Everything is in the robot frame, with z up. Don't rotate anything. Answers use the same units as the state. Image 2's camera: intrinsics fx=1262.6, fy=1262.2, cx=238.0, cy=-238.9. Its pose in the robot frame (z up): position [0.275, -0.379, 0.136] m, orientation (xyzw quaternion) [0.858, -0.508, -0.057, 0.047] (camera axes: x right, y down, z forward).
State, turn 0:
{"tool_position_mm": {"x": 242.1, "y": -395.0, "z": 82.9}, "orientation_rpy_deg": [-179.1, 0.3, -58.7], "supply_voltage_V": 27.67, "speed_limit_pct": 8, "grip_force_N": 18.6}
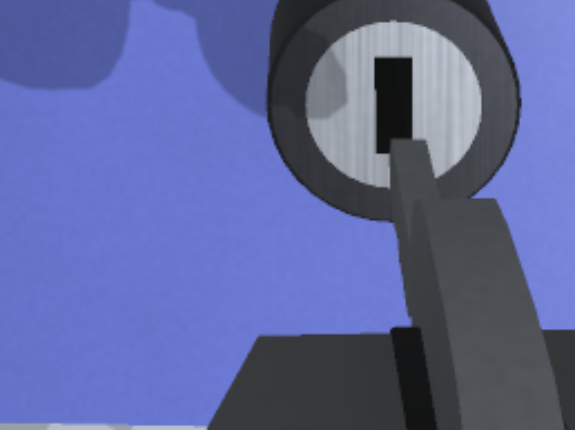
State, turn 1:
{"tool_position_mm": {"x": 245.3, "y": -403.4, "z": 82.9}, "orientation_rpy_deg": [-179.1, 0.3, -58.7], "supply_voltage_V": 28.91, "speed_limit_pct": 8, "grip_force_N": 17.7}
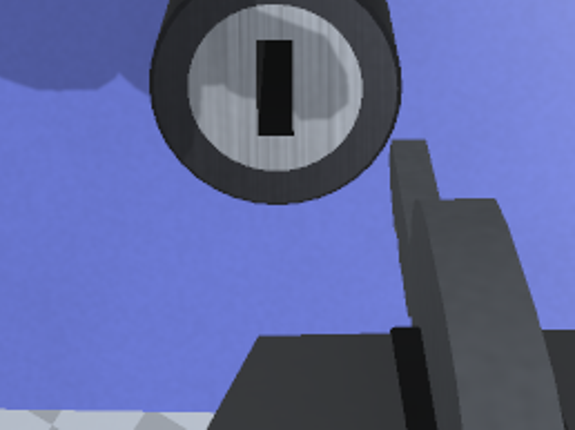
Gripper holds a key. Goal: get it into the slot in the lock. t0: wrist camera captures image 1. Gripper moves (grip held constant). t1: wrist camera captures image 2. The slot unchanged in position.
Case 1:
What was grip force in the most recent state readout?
17.7 N
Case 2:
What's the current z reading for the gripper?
82.9
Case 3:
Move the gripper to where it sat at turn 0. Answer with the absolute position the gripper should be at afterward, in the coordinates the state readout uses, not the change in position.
{"x": 242.1, "y": -395.0, "z": 82.9}
